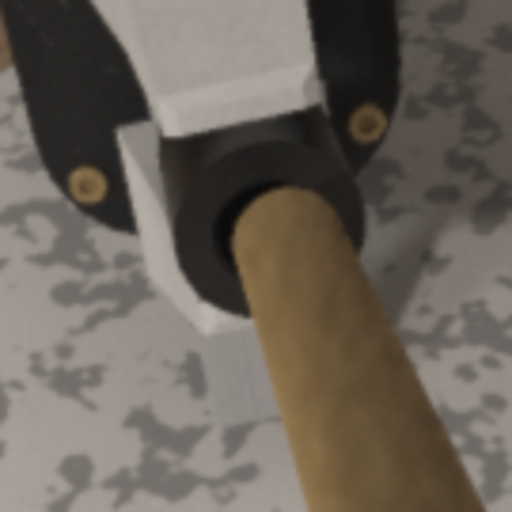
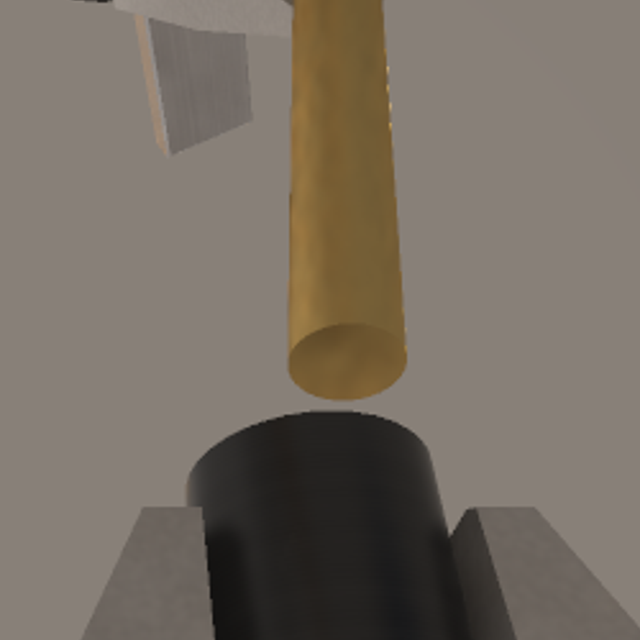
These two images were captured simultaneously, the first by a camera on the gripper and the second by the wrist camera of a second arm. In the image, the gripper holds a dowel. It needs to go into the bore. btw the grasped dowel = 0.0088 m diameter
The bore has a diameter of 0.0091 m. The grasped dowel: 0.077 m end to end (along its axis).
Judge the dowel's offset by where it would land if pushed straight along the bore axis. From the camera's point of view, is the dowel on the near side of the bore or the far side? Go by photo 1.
The near side.
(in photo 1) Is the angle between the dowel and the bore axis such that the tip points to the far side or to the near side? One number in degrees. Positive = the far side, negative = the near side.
7
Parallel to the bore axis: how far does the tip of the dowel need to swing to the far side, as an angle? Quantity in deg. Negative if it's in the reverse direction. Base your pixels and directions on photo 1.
-7
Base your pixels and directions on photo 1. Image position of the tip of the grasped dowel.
x=287, y=241
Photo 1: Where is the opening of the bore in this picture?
x=269, y=233
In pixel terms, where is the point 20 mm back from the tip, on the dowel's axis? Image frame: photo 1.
x=323, y=332
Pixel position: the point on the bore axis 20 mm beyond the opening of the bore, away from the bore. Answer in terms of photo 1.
x=303, y=343
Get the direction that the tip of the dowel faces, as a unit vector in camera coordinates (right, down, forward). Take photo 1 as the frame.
[-0.01, -0.47, 0.88]
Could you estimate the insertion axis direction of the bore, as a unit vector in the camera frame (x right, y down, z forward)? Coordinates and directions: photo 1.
[-0.03, -0.57, 0.82]
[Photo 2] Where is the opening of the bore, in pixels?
x=306, y=485
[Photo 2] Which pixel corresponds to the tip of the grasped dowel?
x=346, y=363
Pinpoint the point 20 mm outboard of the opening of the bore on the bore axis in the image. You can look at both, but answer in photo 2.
x=276, y=282
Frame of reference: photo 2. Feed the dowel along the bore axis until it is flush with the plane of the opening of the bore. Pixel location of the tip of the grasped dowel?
x=368, y=480
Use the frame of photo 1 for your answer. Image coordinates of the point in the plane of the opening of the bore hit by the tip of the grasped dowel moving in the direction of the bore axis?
x=270, y=188
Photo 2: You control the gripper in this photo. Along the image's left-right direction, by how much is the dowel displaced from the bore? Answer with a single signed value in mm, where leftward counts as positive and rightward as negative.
-4.2 mm
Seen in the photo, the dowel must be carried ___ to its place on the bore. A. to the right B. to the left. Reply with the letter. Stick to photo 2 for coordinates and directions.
B
